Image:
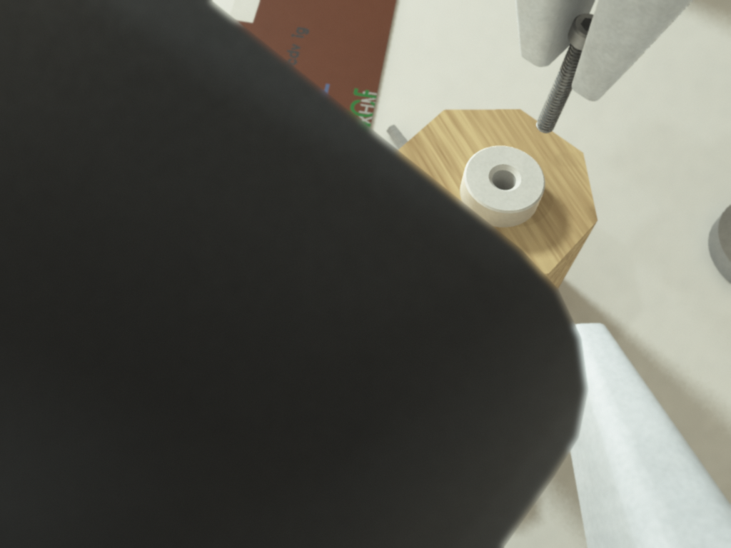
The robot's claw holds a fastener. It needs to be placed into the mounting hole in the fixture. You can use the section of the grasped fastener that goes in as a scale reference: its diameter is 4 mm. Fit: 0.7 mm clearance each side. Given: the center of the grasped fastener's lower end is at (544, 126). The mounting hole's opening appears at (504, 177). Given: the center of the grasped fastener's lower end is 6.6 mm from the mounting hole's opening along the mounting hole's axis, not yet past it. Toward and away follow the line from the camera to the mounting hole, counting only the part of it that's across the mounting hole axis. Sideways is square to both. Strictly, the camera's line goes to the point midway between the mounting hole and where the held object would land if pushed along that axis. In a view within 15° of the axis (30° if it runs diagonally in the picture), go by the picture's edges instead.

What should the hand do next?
Shift the fastener 4.3 mm left and 11.4 mm to the near side. Then guide it straight in.
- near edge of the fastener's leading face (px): (542, 133)
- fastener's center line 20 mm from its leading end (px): (572, 63)
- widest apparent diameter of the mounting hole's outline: 25 px
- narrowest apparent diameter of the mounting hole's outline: 20 px
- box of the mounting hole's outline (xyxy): [492, 167, 517, 187]
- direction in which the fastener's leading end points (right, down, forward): [-0.06, 0.43, 0.90]
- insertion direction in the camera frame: [-0.04, 0.47, 0.88]
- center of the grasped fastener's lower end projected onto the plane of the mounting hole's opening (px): (537, 145)
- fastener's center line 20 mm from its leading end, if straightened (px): (570, 60)
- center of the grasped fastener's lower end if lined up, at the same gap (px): (511, 159)
